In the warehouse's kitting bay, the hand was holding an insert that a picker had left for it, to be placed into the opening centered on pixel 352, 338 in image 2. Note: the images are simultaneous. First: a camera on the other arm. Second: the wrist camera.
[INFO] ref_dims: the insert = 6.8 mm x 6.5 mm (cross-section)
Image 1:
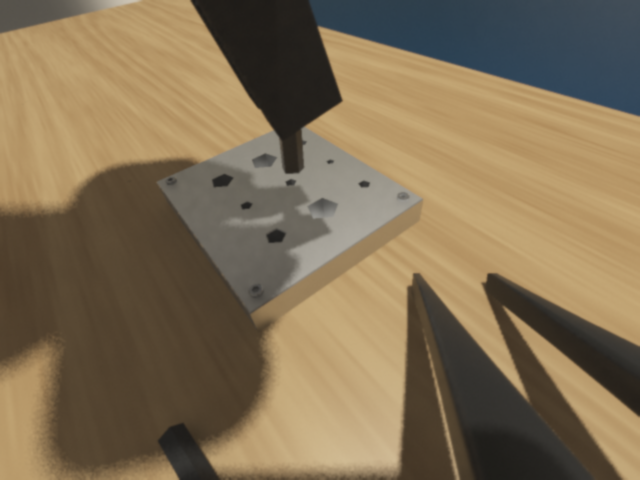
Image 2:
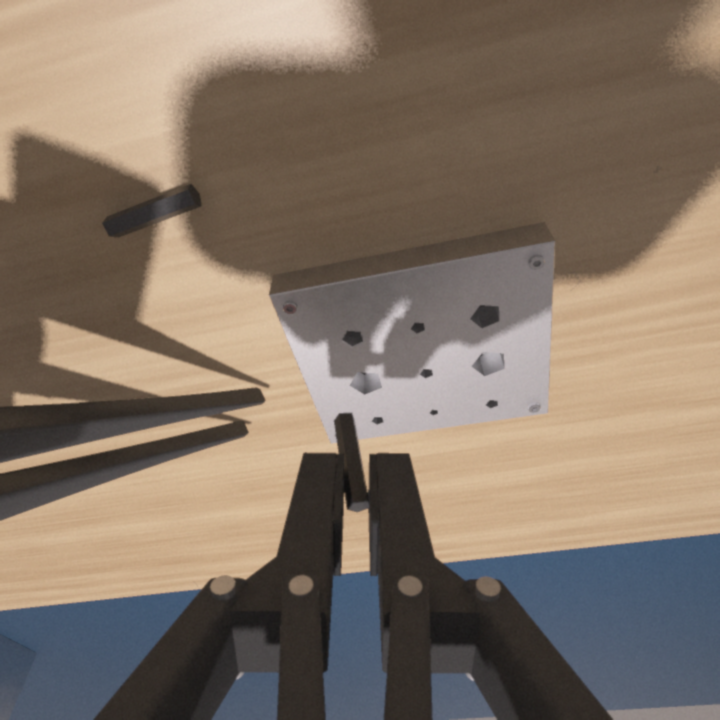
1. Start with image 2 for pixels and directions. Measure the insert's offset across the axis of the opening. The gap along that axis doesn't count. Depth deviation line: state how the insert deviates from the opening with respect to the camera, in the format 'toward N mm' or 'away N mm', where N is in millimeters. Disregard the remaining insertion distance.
away 10 mm

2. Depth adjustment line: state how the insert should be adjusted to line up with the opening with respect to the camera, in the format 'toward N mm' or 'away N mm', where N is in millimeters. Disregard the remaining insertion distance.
toward 10 mm

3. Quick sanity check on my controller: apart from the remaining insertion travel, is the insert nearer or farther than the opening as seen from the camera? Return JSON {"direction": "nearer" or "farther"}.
{"direction": "farther"}

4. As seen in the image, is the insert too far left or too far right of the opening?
Too far left

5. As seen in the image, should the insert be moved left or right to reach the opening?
Right

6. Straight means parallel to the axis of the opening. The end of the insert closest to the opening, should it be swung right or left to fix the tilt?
It should be swung right.

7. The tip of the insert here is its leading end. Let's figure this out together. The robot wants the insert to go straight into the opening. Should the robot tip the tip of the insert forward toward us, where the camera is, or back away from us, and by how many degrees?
Back away from us, 7 degrees.

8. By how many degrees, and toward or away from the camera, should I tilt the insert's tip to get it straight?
7 degrees, away from the camera.
